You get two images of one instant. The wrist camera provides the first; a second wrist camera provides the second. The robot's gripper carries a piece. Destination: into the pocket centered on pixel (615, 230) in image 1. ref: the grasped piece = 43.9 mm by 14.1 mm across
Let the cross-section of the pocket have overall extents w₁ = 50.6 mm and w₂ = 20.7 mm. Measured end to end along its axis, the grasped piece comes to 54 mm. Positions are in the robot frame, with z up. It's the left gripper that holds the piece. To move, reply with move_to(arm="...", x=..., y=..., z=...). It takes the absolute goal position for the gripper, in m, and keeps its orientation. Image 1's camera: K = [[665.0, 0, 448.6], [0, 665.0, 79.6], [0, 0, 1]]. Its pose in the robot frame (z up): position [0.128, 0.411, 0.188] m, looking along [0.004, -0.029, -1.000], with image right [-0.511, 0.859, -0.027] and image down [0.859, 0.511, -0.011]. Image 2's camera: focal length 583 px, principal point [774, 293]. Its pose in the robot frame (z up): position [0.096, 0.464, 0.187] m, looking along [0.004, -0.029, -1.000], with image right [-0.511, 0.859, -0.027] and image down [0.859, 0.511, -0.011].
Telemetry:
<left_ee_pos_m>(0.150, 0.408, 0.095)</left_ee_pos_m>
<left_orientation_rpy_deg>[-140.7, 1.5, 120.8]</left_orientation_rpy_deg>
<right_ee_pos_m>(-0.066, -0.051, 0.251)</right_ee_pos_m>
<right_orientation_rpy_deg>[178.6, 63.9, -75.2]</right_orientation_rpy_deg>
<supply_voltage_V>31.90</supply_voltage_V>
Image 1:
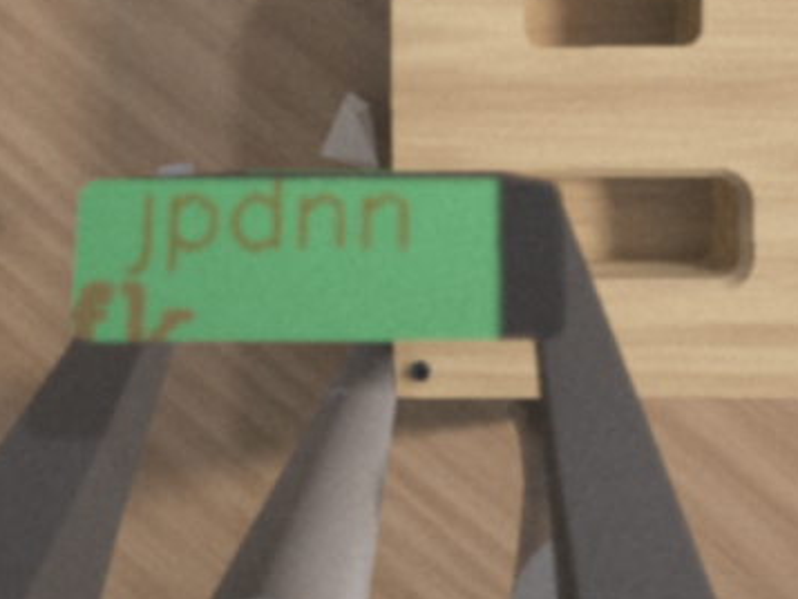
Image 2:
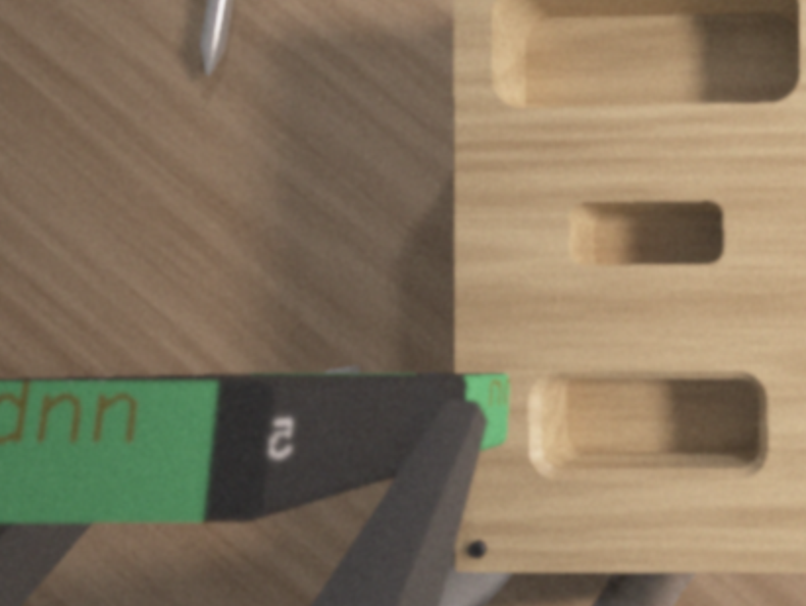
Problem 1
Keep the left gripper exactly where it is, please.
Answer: move_to(arm="left", x=0.150, y=0.408, z=0.095)

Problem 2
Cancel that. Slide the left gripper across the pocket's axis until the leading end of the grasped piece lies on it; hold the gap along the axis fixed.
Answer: move_to(arm="left", x=0.134, y=0.450, z=0.095)
